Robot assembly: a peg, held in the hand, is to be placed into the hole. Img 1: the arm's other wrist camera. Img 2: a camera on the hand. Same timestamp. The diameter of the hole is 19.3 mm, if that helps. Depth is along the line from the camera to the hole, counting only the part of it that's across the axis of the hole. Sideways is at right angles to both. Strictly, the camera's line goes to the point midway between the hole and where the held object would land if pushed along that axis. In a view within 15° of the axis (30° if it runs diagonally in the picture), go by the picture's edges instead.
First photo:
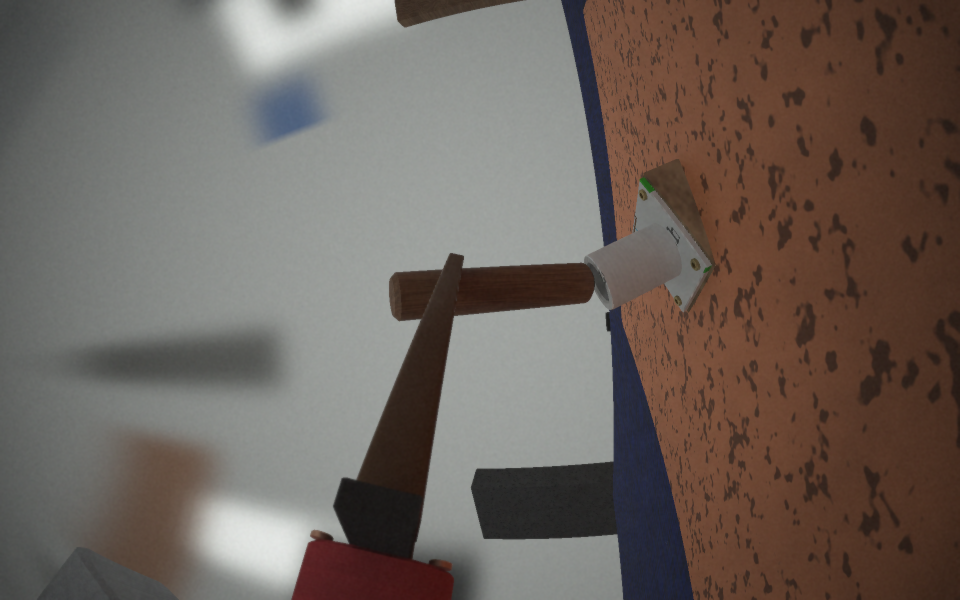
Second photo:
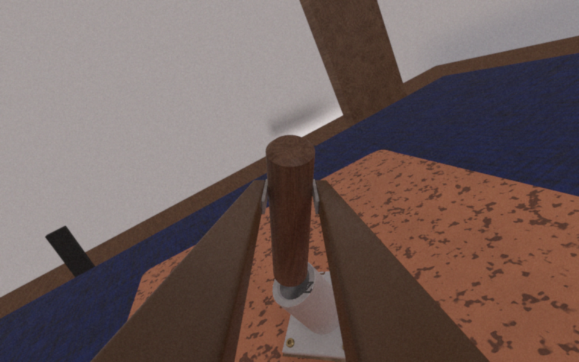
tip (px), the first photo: [585, 282]
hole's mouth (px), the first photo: [597, 283]
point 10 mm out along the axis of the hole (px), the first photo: [579, 292]
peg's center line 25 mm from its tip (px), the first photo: [539, 286]
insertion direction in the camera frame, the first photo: [0.90, -0.43, -0.06]
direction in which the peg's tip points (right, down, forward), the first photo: [0.93, -0.08, 0.35]
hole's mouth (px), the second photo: [293, 282]
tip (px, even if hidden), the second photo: [290, 273]
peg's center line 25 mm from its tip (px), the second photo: [290, 246]
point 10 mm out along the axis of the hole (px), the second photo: [283, 273]
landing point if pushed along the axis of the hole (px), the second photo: [295, 277]
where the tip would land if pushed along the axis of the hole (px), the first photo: [595, 278]
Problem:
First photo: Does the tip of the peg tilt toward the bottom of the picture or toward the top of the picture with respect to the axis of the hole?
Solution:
down
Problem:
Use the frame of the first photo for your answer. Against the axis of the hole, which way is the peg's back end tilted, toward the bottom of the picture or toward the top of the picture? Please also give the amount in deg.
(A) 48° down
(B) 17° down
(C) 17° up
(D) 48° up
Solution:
C
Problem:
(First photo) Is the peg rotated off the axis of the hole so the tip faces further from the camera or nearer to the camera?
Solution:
further
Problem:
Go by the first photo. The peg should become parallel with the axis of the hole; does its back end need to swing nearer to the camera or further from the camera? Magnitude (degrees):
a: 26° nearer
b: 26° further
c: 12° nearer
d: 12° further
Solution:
b
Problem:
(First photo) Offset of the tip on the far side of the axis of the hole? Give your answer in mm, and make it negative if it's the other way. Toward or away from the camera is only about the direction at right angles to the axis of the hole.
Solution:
0.6
